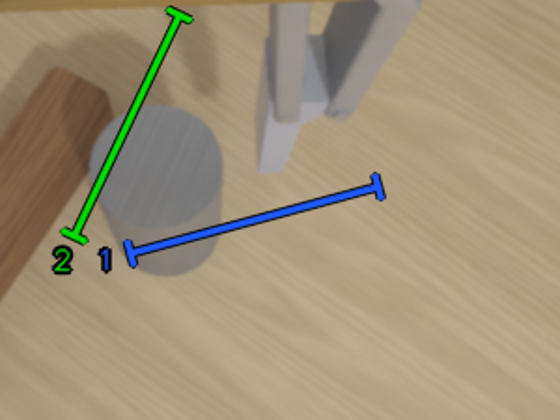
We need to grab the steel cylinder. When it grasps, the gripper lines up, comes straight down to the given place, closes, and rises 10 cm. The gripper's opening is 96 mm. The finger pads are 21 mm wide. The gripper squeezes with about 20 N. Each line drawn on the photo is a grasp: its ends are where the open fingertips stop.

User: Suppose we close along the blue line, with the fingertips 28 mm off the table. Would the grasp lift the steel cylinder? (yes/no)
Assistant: no
